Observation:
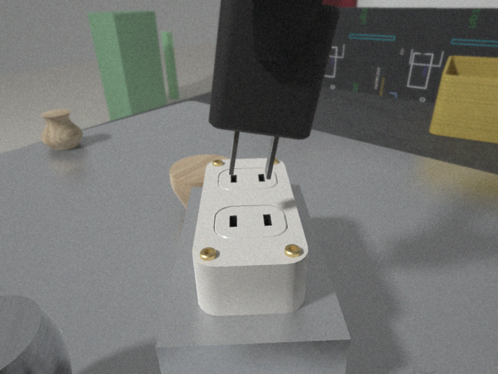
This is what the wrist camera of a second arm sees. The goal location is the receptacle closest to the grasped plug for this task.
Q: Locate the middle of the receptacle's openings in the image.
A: [250, 220]

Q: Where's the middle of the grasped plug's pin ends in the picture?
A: [249, 173]

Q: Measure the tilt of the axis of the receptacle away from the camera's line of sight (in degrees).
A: 56

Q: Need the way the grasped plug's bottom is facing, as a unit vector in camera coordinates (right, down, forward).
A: [-0.15, 0.86, 0.48]

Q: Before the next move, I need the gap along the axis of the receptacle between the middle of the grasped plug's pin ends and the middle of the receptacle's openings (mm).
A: 19.4

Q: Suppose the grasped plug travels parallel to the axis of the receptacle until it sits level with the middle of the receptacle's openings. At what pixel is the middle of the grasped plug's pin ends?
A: [250, 220]

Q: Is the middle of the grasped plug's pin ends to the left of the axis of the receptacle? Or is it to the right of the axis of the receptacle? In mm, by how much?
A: 0.0 mm

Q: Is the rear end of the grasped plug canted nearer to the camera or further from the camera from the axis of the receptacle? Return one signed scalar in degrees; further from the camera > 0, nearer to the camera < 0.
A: 0

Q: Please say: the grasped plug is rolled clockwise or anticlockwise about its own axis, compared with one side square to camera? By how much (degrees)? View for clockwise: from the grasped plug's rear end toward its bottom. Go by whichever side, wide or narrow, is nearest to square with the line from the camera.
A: 6° anticlockwise
